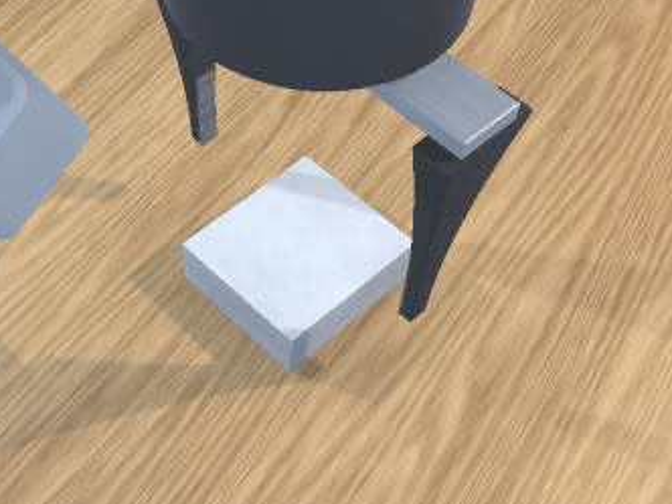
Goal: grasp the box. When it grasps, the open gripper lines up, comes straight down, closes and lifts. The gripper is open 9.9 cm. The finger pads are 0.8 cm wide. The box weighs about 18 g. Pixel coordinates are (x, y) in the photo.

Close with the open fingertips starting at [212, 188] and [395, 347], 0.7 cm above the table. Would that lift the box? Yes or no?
Yes
